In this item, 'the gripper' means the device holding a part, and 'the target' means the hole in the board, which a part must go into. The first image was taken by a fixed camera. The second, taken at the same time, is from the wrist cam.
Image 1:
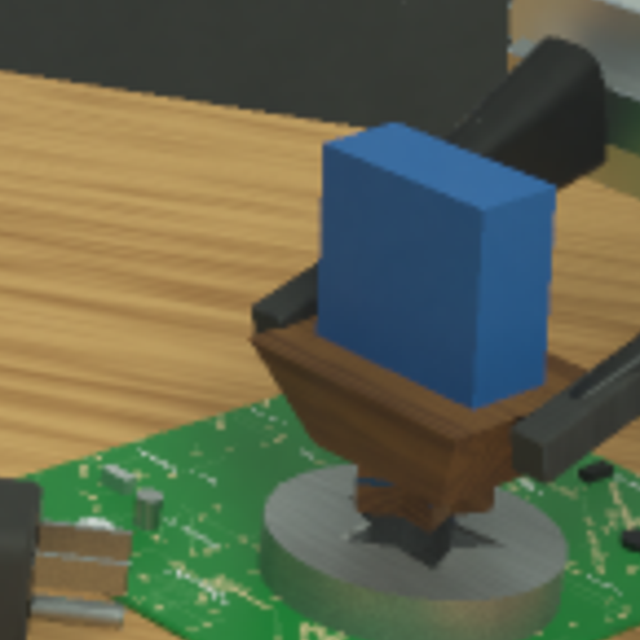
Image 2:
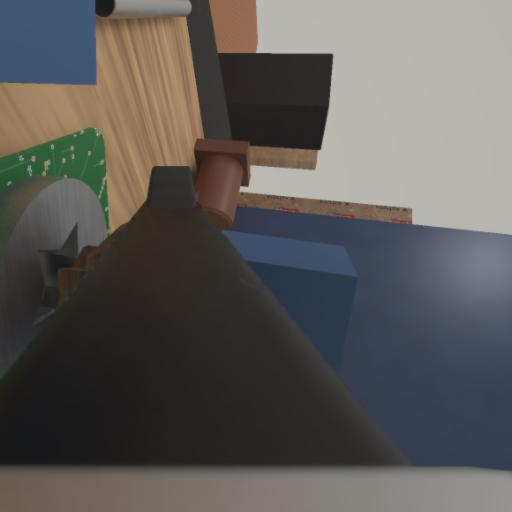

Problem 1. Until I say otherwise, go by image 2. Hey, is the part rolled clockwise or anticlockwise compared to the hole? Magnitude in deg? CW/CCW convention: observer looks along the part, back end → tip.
Clockwise, 5°
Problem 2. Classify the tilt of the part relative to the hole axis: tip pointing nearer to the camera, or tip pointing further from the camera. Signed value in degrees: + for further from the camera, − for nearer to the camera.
-5
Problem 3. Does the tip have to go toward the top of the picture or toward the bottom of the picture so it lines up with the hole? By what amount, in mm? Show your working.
Tip at (71, 292), hole at (63, 278)
Gap along the axis ≈ 4.1 mm
Pushed straight in, it lands at (58, 289)
Its miss has a component of 12.0 px toward the bottom of the picture
Scale that way ≈ 3.66 px/mm
Offset = 12.0 / 3.66 = 3.3 mm
Final answer: Up, 3.3 mm
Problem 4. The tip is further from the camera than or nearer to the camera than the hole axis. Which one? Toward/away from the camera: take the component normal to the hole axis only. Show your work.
Image 2: tip at (71, 292), hole at (63, 278)
Image 1: tip at (421, 502), hole at (415, 529)
Let g be the gap along the axis, d the offset away from image 2's camera, and s the offset downward in image 2
s ≈ 3.3 mm
In image 2 it looks 2.9 mm out along the axis: 0.87 g + 0.49 d - 0.01 s = 2.9
In image 1 it looks 0.4 mm across the axis (right is positive): -0.96 d - 0.29 s = 0.4
Solving: g = 4.2 mm, d = -1.4 mm
Final answer: Nearer
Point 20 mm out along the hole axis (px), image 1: (428, 434)
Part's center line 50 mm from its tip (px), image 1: (432, 261)
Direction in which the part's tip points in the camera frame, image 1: [0.02, 0.92, 0.38]
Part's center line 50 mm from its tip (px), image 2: (254, 324)
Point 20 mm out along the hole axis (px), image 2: (128, 289)
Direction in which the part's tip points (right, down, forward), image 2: [-0.97, -0.12, 0.20]
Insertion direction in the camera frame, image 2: [-0.95, -0.10, 0.28]
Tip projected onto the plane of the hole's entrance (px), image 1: (418, 521)
